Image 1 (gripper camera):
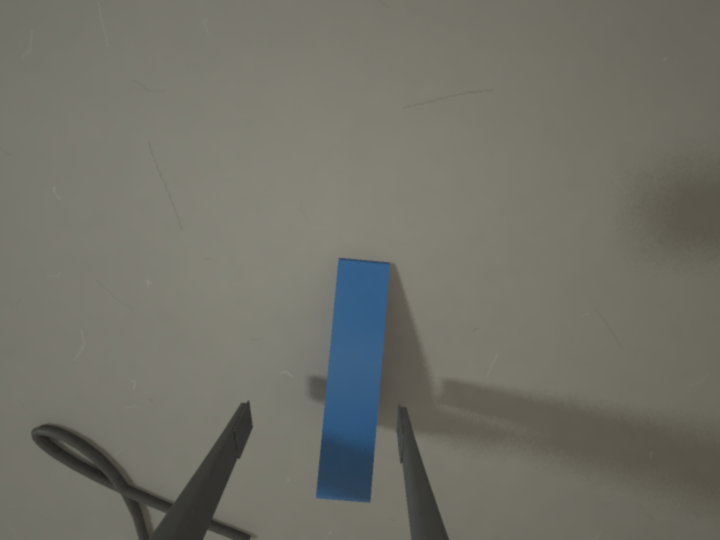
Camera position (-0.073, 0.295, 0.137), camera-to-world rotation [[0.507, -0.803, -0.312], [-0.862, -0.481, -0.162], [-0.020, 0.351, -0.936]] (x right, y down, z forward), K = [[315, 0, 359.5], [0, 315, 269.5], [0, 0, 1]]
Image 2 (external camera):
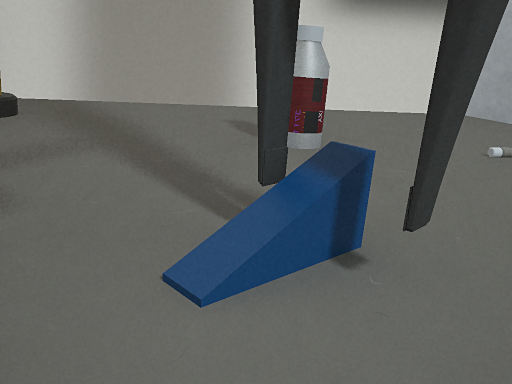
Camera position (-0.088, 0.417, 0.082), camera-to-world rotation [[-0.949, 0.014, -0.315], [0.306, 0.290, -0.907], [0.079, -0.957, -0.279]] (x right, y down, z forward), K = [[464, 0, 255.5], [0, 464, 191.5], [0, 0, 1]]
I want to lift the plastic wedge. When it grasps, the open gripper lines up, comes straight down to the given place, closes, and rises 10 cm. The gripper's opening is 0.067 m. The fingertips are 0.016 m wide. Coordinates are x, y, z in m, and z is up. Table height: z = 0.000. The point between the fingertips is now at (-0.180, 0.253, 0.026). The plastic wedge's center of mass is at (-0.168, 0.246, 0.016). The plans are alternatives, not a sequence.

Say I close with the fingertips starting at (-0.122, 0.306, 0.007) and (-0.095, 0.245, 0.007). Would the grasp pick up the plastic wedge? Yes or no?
No

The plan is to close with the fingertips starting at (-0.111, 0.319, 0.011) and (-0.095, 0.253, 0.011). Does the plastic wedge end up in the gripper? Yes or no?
No

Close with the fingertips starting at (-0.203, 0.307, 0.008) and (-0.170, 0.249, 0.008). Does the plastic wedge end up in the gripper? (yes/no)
no

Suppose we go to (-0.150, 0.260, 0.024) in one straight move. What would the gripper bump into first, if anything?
Nothing

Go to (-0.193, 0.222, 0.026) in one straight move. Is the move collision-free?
Yes

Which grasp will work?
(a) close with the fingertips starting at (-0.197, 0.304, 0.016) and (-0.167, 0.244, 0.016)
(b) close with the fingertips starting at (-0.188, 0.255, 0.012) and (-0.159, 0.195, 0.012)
(b)

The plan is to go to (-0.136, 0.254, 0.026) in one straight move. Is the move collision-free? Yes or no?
Yes

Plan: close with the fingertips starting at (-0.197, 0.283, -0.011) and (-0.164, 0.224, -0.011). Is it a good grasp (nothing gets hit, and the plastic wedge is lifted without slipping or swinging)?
No

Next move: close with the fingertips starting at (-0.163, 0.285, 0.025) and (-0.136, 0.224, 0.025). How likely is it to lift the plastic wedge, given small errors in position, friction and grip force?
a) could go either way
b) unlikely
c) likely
a
